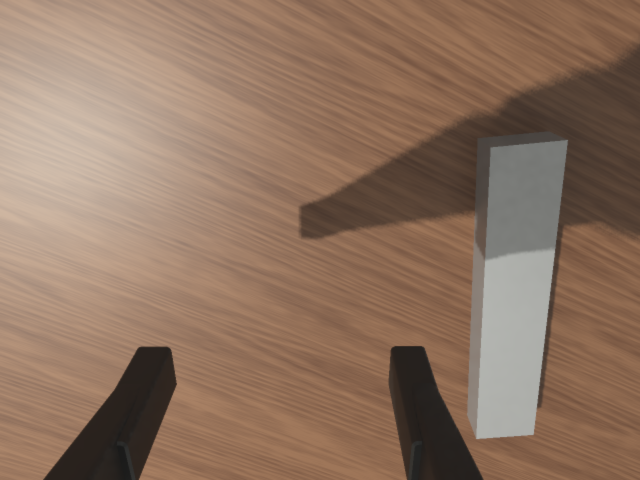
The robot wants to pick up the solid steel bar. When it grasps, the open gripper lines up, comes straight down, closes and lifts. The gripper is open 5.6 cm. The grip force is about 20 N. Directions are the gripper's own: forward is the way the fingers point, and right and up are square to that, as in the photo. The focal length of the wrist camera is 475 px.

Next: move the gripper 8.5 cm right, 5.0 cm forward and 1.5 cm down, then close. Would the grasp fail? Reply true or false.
true

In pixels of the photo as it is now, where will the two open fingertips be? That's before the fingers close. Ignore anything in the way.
(446, 310) and (598, 310)

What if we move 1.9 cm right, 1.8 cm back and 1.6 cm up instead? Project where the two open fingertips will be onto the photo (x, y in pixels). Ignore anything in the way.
(232, 363) and (496, 362)

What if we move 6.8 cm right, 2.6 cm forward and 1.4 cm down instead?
(412, 347) and (586, 346)

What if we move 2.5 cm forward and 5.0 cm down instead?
(212, 434) and (371, 433)
